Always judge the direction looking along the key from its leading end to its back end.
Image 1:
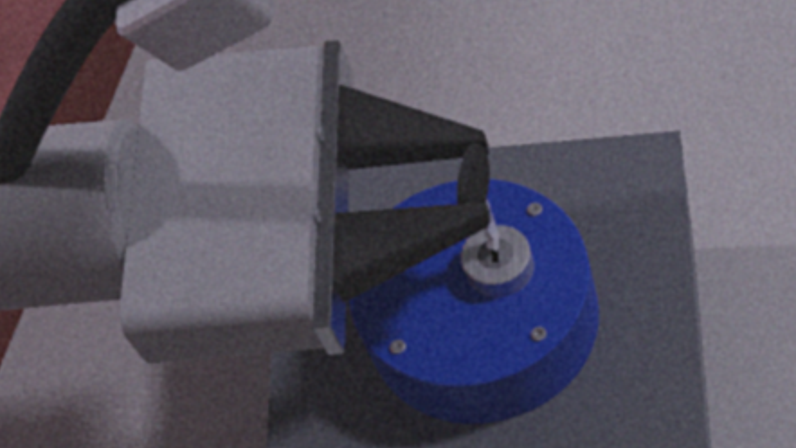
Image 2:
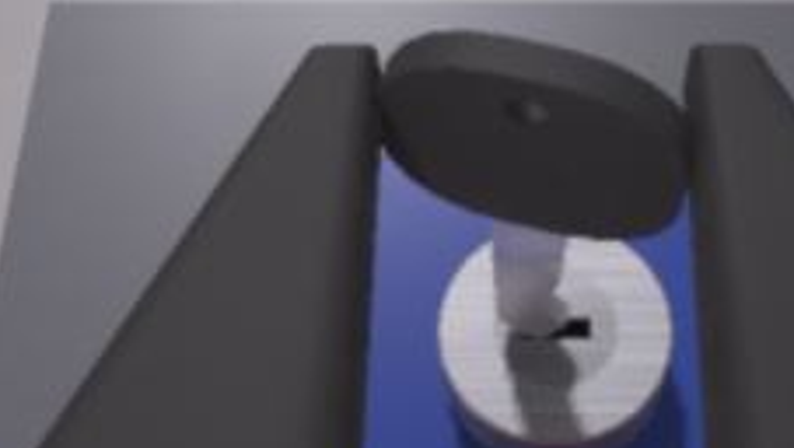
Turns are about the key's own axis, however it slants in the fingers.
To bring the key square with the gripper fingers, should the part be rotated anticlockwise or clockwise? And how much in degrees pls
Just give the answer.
clockwise, 15°

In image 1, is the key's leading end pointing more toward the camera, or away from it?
away

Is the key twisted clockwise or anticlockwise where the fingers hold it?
anticlockwise
